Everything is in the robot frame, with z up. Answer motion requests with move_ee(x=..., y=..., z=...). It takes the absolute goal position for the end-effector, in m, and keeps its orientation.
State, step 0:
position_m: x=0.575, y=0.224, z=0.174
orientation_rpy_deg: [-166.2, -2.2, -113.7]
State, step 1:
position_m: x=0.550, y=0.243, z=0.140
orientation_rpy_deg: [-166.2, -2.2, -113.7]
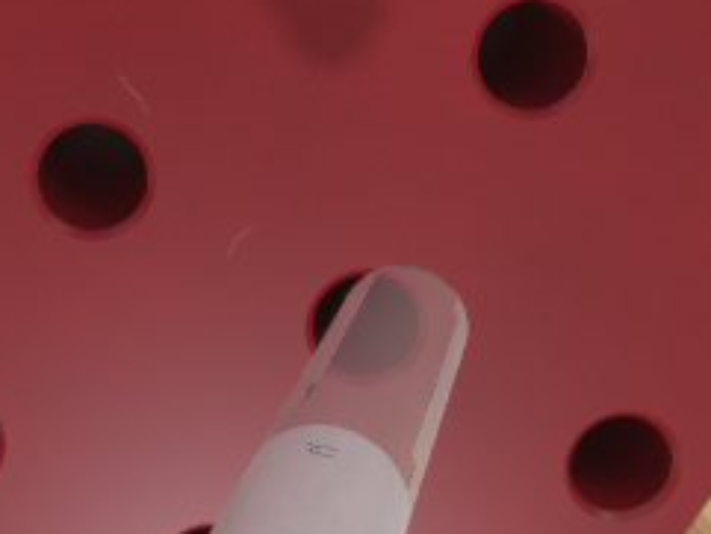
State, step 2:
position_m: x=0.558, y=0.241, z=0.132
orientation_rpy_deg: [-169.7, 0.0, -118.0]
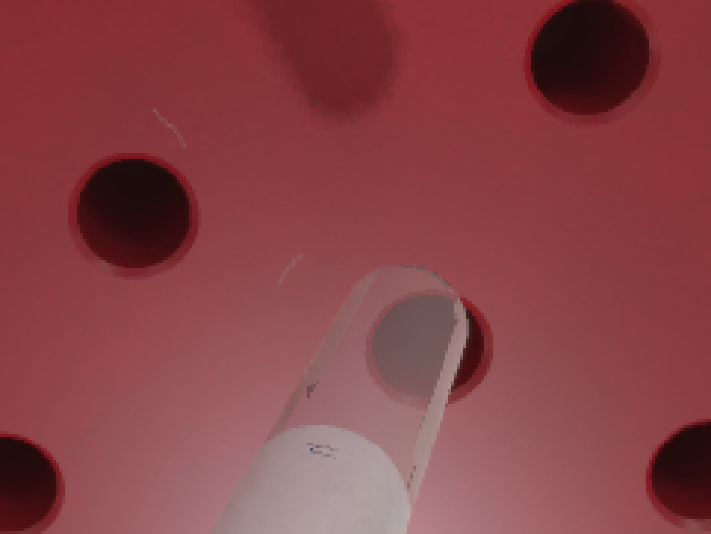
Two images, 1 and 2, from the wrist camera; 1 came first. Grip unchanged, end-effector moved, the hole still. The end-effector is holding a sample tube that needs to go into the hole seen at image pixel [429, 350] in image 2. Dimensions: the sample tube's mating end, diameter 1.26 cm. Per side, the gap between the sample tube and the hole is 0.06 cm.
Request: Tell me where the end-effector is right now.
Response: x=0.558, y=0.241, z=0.132

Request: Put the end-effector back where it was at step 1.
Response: move_ee(x=0.550, y=0.243, z=0.140)

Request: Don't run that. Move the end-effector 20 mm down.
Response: move_ee(x=0.558, y=0.241, z=0.112)
